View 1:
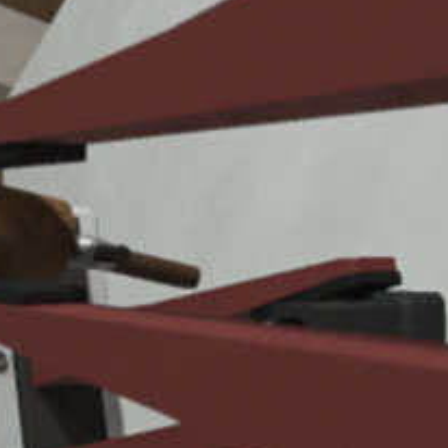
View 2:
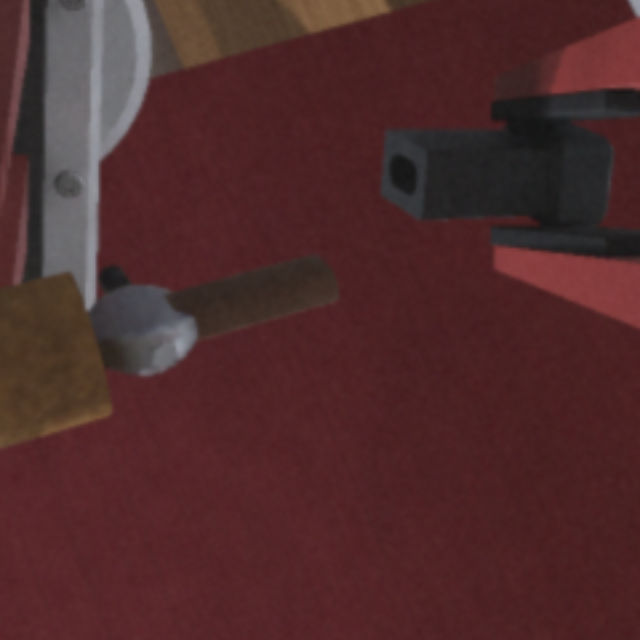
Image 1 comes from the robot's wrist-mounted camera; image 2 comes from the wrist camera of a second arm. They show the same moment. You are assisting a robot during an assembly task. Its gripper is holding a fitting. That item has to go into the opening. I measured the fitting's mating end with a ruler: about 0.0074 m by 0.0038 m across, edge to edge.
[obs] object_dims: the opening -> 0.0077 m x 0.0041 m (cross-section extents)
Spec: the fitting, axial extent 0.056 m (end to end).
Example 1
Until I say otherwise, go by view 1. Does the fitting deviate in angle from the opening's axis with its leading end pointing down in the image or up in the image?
down
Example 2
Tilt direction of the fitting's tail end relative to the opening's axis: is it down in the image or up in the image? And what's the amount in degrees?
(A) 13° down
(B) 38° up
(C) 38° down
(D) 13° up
D
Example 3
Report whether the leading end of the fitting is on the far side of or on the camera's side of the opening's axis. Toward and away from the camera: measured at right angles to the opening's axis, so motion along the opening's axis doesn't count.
far side
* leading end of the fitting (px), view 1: (189, 277)
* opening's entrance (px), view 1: (291, 330)
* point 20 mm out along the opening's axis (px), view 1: (174, 336)
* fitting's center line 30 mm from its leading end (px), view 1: (15, 236)
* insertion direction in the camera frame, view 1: [0.94, -0.02, 0.34]
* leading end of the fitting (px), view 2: (326, 276)
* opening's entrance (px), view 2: (403, 173)
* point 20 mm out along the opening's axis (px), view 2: (228, 177)
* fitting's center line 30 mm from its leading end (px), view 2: (25, 360)
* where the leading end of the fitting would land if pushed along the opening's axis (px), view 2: (433, 270)
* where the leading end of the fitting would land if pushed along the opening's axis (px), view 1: (256, 275)
